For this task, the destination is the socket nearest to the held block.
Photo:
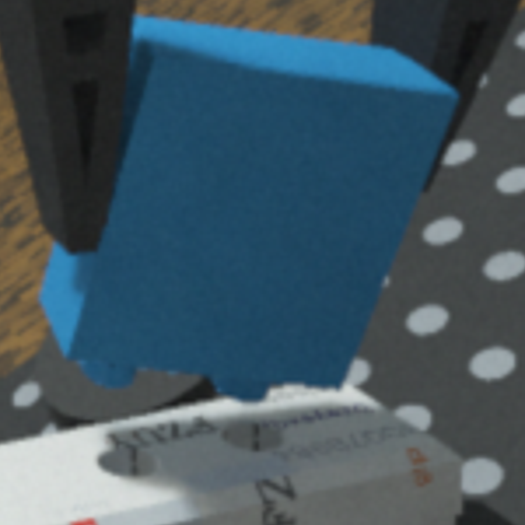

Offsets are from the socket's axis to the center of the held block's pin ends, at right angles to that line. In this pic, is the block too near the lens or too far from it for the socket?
Too far
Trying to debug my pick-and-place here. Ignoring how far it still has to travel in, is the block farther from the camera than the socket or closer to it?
Farther
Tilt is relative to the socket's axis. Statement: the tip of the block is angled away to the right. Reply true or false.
false
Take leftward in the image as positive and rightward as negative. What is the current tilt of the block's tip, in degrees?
16°
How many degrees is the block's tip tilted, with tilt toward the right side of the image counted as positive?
-16°
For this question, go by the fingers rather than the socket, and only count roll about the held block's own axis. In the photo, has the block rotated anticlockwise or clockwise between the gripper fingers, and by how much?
It has rotated 13° clockwise between the fingers.
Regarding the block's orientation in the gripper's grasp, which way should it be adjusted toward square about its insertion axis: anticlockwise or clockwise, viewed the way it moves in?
Anticlockwise
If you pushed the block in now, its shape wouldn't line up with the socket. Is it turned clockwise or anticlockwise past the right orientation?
It's turned clockwise past it.
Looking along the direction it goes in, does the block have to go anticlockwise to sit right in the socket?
Yes
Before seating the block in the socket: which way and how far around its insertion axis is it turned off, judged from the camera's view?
clockwise 11°
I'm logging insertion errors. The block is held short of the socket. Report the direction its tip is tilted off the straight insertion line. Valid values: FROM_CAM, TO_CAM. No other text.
FROM_CAM
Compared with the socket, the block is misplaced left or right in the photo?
Left
